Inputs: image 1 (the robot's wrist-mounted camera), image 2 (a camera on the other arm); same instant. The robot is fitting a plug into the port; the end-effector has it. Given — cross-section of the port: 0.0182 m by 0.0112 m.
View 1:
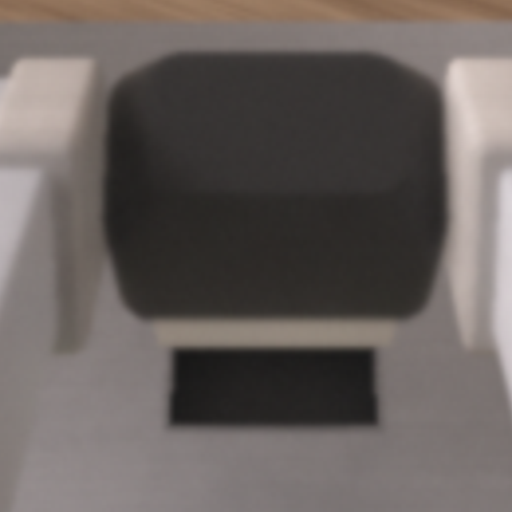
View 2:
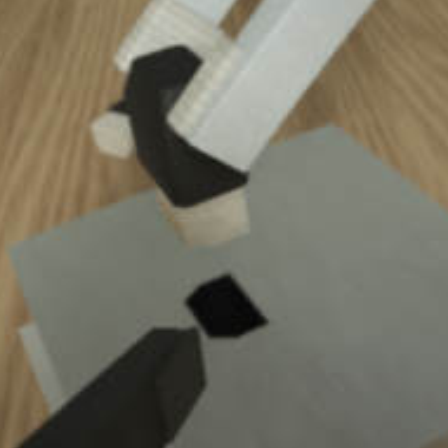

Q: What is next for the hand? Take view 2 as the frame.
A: It's lined up and straight, so guide it straight in.
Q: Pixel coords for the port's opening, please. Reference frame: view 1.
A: (273, 362)
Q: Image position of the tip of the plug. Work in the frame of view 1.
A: (275, 281)
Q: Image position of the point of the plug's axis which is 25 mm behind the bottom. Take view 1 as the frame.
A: (275, 151)
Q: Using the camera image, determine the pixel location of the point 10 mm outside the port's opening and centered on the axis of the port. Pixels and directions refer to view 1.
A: (273, 327)
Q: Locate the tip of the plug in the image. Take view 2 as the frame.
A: (201, 219)
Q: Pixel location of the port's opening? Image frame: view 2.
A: (222, 308)
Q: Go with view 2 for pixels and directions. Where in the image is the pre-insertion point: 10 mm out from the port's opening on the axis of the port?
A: (213, 268)
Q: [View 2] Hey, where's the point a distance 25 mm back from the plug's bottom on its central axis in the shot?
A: (176, 91)
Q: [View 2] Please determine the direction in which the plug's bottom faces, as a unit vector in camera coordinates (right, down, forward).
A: [0.03, 0.78, 0.63]
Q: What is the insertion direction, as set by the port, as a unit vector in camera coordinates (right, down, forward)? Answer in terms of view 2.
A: [0.03, 0.78, 0.63]
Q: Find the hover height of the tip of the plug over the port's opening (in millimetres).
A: 21.1 mm
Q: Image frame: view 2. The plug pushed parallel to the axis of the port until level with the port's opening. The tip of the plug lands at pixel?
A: (221, 308)
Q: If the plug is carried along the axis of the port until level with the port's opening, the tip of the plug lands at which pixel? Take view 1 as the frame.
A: (275, 361)
